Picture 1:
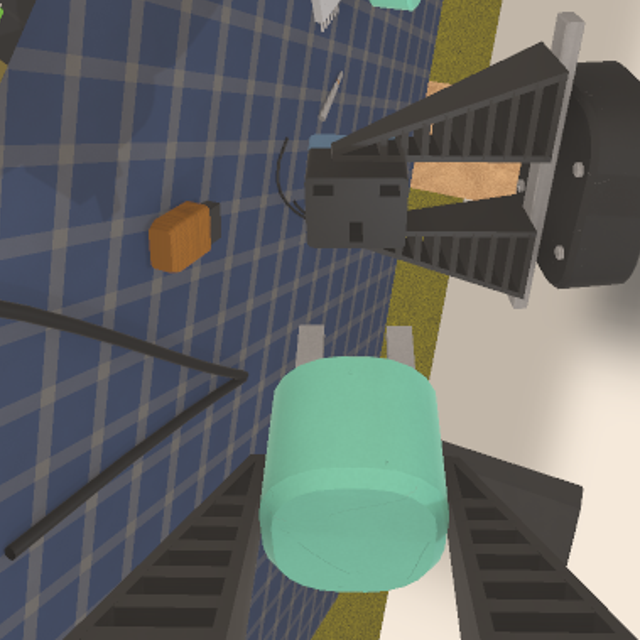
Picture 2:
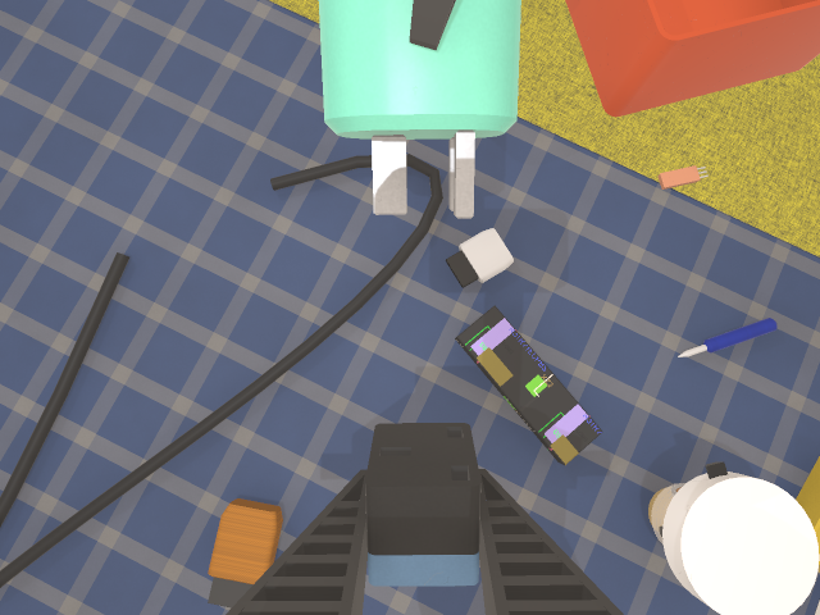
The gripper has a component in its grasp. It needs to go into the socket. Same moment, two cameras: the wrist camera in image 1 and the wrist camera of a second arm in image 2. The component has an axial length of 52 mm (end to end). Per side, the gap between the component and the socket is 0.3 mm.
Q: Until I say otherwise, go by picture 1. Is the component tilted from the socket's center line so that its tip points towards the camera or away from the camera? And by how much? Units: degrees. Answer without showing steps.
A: 0°
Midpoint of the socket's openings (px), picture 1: (356, 214)
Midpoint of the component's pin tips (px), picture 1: (355, 355)
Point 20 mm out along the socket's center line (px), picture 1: (356, 251)
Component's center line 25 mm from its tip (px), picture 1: (354, 434)
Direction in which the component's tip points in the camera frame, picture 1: [0.01, -0.60, 0.80]
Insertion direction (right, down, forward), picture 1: [0.01, -0.60, 0.80]
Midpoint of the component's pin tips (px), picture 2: (421, 214)
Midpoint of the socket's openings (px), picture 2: (422, 451)
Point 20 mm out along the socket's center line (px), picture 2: (422, 383)
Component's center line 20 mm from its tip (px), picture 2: (420, 128)
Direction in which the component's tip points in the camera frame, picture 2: [0.01, 0.97, 0.24]
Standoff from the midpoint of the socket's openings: 64.4 mm
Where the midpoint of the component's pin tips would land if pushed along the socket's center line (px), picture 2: (422, 451)
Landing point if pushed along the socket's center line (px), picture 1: (356, 214)
